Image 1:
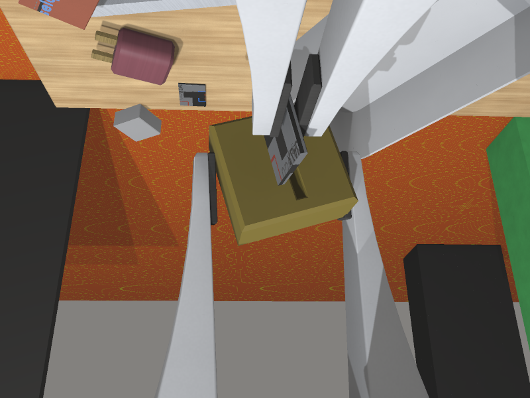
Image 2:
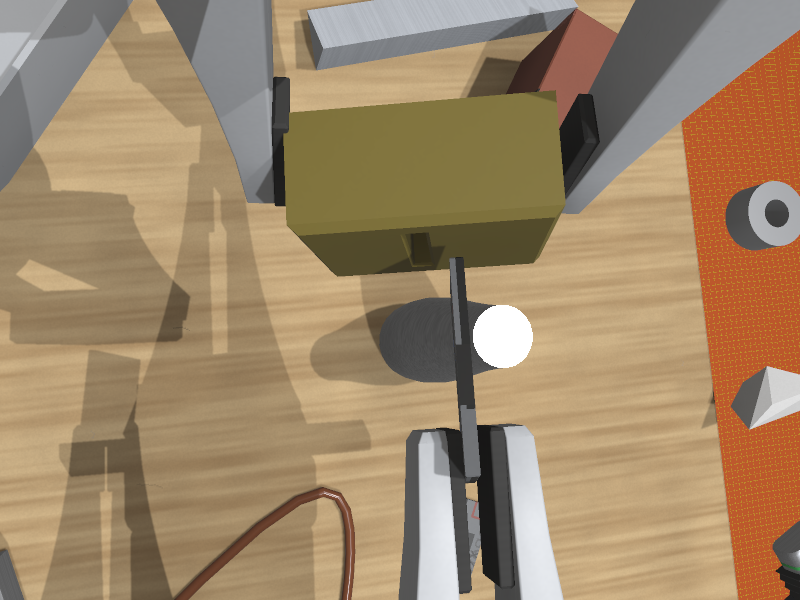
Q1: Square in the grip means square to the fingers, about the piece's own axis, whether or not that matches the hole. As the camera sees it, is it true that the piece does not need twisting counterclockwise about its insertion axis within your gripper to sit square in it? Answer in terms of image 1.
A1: Yes

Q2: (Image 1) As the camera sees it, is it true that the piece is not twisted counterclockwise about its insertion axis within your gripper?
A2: No

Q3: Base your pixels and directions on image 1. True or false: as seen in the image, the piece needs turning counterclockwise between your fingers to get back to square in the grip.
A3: False

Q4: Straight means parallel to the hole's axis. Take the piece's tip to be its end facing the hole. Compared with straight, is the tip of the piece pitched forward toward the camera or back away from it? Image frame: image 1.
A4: The tip is pitched back away from the camera.

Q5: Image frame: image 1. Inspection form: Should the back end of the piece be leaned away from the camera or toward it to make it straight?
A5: The back end should be leaned 6° away from the camera.

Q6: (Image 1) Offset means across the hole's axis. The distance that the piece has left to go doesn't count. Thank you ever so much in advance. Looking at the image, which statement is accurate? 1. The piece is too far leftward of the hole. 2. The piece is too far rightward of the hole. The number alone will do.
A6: 1

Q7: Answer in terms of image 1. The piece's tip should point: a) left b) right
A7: b
